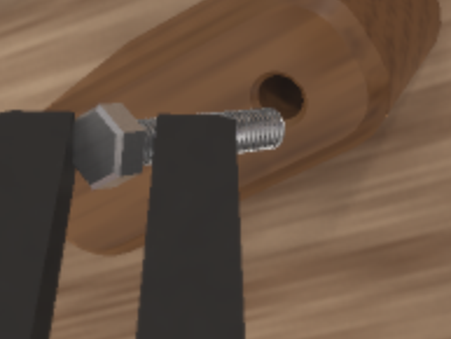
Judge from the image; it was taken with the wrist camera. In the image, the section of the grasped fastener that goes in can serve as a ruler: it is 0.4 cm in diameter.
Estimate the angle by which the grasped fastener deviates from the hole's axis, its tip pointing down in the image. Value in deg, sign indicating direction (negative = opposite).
14.0
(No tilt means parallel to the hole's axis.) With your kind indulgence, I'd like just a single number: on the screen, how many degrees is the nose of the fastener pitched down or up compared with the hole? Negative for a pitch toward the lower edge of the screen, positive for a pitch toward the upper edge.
-14.0°
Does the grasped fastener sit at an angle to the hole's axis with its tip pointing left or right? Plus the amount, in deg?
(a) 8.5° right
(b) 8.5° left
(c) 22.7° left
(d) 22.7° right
d
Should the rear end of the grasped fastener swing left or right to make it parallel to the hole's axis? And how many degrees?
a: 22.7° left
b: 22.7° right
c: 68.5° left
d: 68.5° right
b
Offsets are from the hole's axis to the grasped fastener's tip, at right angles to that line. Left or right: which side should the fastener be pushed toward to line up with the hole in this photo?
left
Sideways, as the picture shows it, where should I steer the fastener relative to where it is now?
Further left
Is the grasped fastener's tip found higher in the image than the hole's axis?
yes
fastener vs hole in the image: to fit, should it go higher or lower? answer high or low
low
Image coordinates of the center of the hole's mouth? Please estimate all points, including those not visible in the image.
[278, 99]
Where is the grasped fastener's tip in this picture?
[270, 128]
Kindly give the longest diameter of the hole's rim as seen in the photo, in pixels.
48 px
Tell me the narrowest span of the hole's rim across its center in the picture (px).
41 px
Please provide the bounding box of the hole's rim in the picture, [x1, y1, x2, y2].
[255, 77, 301, 122]
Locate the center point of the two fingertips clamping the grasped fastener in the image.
[116, 139]
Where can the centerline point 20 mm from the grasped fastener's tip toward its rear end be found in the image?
[113, 145]
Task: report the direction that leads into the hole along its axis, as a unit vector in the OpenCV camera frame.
[0.35, -0.28, 0.89]
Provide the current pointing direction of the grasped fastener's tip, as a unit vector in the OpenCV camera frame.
[0.68, 0.02, 0.74]
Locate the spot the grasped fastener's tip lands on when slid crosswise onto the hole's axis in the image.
[247, 135]
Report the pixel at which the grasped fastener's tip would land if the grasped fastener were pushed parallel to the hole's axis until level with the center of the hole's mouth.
[300, 92]
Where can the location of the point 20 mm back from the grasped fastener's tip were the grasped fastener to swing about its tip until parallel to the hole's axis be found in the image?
[188, 224]
